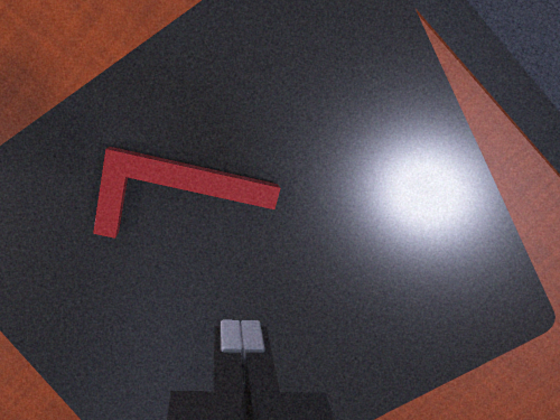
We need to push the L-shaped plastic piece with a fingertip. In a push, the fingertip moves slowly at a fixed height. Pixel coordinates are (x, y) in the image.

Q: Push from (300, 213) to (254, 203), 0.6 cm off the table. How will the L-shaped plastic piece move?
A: It slides along with almost no turn.
